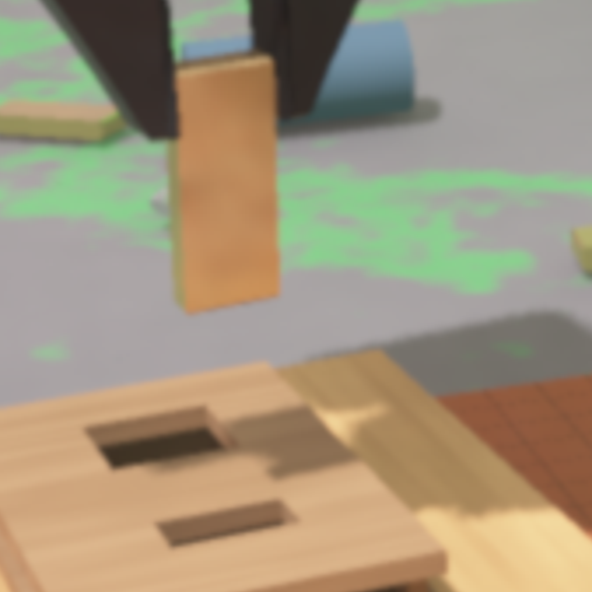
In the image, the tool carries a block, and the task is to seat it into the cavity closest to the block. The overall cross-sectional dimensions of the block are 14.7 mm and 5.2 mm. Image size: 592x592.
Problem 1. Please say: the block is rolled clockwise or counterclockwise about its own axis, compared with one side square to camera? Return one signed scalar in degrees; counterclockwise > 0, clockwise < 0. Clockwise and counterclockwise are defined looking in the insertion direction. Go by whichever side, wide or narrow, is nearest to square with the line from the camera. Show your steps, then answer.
Across its tip, its midline runs from (183, 309) to (270, 292)
Square to the camera, that would run from (181, 302) to (273, 298)
So it's rolled about 20° counterclockwise
So: +20
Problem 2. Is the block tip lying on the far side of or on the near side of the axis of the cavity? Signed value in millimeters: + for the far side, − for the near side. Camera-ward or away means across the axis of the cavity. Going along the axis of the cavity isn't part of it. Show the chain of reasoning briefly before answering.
Tip at (227, 300), cavity at (227, 522)
Gap along the axis ≈ 31.7 mm
Pushed straight in, it lands at (245, 501)
Its miss has a component of 18.8 px to the far side
Scale that way ≈ 2.62 px/mm
Offset = 18.8 / 2.62 = 7.2 mm
So: +7.2
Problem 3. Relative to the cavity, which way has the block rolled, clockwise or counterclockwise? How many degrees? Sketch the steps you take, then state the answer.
Across its tip, its midline runs from (183, 309) to (270, 292)
Matched to the cavity, that would run from (182, 307) to (271, 293)
So it's rolled about 5° counterclockwise
So: Counterclockwise, 5 deg
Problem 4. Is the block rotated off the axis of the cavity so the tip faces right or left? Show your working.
Tip at (227, 300)
30 mm back along its center line: (219, 108)
If it were straight, that would be at (209, 101)
The difference has a component of 9.1 px right
At about 7.09 px/mm, that's 9.1 / 7.09 = 1.3 mm
Its back end leans asin(1.3 / 30) = 2° that way, so its tip points left
So: Left
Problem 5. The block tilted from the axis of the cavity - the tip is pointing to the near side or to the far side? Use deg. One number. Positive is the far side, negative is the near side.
+7
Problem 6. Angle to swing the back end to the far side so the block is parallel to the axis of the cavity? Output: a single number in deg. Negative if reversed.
+7
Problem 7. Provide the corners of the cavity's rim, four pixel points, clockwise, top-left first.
(153, 523), (280, 498), (301, 522), (171, 548)
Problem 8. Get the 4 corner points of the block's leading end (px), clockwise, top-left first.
(179, 304), (265, 287), (275, 297), (188, 314)
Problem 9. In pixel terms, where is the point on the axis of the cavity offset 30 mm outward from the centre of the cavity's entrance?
(209, 329)
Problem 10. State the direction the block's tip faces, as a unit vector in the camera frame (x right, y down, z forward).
[0.00, 0.91, 0.42]
